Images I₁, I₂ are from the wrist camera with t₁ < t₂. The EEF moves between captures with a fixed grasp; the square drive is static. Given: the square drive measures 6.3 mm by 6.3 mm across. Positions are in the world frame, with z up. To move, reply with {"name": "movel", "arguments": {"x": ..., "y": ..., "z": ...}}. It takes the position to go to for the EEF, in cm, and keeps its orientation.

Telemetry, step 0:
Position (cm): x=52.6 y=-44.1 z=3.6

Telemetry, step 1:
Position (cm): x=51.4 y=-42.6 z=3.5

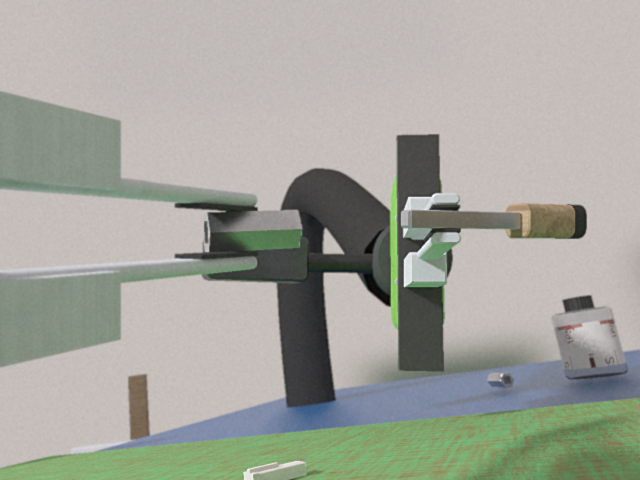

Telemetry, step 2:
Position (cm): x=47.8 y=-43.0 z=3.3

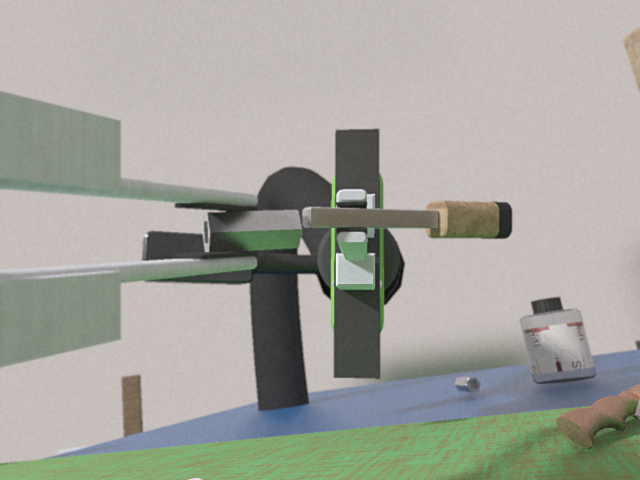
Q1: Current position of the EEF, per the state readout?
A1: x=47.8 y=-43.0 z=3.3

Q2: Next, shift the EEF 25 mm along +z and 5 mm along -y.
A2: {"name": "movel", "arguments": {"x": 47.8, "y": -43.5, "z": 5.8}}
